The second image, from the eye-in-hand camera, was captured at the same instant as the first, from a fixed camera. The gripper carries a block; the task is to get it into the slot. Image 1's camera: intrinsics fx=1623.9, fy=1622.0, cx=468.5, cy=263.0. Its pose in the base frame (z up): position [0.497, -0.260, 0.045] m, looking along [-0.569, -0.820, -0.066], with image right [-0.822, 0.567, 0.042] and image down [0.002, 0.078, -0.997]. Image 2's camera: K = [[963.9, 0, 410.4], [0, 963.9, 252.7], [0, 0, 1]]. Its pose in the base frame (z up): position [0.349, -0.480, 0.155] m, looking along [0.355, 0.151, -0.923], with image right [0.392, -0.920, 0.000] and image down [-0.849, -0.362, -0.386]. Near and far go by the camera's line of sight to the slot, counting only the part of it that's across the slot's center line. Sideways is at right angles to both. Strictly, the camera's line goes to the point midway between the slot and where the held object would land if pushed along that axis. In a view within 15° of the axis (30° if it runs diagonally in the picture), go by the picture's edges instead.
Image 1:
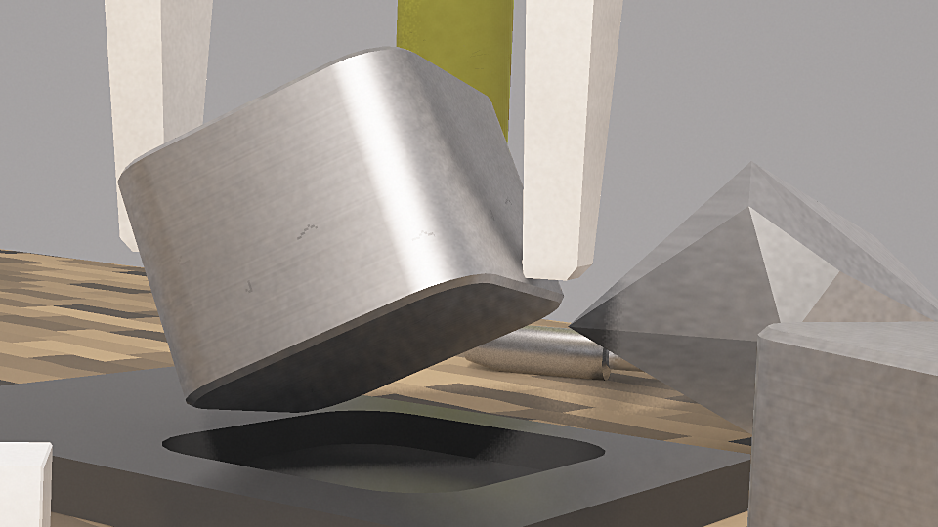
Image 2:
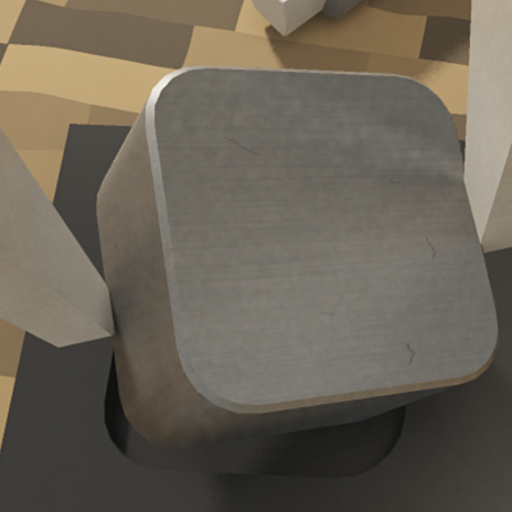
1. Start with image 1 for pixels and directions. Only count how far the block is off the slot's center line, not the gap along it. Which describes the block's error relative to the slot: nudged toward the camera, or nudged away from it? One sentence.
It's nudged toward the camera.
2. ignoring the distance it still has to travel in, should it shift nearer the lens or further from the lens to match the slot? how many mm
further from the lens, 1 mm
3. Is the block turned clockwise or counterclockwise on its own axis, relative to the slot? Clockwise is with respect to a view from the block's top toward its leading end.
Counterclockwise
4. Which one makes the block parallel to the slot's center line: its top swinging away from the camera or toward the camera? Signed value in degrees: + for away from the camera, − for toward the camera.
-18.8
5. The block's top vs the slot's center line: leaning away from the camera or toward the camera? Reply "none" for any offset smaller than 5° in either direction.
Away
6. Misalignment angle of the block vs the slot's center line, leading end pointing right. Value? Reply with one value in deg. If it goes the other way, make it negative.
20.8
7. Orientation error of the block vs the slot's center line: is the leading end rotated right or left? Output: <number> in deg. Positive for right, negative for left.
20.8
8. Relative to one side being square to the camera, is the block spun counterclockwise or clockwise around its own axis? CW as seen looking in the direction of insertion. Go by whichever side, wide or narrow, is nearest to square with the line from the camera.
Clockwise
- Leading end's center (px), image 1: x=385, y=353
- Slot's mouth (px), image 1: x=387, y=446
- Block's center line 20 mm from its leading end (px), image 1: x=337, y=213
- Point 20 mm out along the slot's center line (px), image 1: x=393, y=294
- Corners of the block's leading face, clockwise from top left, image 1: x=171, y=407, x=470, y=277, x=573, y=306, x=318, y=413
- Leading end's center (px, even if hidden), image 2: x=252, y=292
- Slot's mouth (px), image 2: x=263, y=326
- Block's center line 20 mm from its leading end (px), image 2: x=301, y=252
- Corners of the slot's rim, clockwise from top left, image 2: x=141, y=189, x=416, y=201, x=401, y=481, x=92, y=466
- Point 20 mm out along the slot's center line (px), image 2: x=243, y=282
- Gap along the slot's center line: 12 mm
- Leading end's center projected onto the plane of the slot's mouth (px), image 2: x=264, y=318
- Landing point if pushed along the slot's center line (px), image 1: x=381, y=447
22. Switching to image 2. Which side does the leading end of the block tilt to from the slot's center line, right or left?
Left
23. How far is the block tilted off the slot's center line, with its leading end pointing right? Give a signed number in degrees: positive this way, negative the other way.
-23.5
